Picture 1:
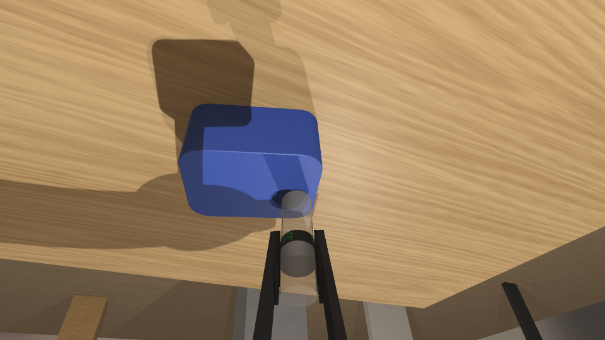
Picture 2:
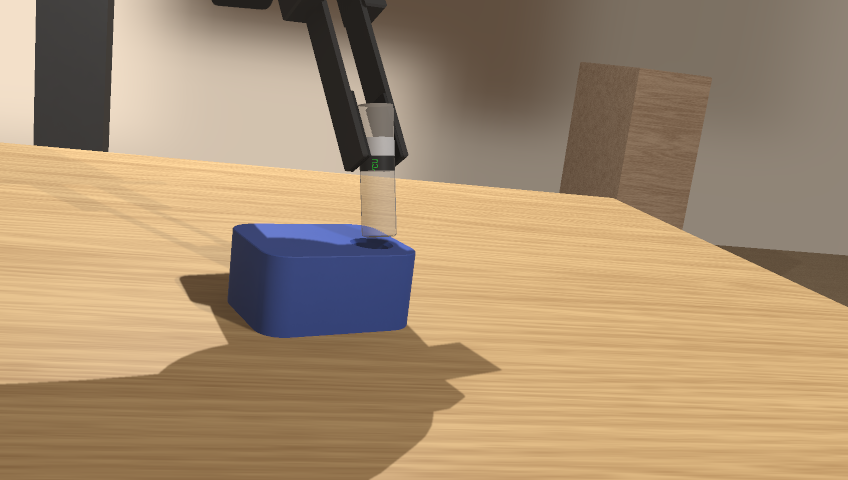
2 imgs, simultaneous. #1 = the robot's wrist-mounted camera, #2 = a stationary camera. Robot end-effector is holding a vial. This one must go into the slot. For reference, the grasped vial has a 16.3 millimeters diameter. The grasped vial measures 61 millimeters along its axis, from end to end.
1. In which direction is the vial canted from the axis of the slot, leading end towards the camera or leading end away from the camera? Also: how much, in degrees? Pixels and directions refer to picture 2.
towards, 10°

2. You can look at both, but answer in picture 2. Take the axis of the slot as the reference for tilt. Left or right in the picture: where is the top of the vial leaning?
Left

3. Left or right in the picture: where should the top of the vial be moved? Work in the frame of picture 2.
Right

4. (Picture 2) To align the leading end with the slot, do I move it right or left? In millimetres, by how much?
left, 3 mm

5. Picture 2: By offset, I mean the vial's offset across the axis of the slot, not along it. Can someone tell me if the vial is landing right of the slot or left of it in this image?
It's landing right of it.

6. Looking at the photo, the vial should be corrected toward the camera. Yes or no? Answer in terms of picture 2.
Yes

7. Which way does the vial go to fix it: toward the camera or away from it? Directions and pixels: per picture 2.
Toward the camera, 6 mm.
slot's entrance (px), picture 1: (286, 199)
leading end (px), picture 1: (296, 200)
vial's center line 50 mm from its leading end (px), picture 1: (298, 274)
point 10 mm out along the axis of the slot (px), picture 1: (286, 214)
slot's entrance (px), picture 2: (371, 243)
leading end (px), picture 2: (379, 236)
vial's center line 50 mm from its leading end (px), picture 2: (376, 128)
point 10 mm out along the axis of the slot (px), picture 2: (374, 222)
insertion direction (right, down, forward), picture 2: [-0.12, 0.97, 0.22]
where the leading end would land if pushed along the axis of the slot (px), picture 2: (378, 241)
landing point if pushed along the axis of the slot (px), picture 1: (296, 196)

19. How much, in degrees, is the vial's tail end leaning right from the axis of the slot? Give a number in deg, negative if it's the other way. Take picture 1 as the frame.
-1

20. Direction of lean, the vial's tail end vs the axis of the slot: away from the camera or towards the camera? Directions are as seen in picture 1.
towards
